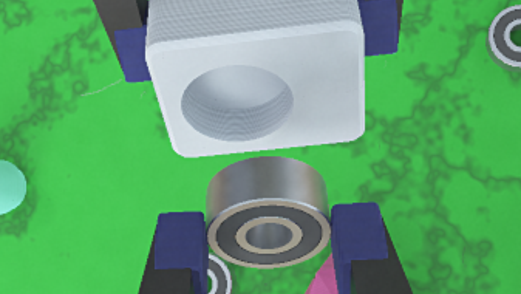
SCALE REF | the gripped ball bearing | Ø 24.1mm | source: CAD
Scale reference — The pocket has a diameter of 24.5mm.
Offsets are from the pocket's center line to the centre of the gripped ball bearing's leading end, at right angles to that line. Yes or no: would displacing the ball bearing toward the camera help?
Yes

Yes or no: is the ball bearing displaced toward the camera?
No

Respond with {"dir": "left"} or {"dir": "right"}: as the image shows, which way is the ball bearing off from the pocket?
{"dir": "right"}

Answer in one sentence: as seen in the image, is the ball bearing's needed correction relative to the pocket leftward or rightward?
Its needed correction is leftward.

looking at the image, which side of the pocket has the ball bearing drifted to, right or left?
right
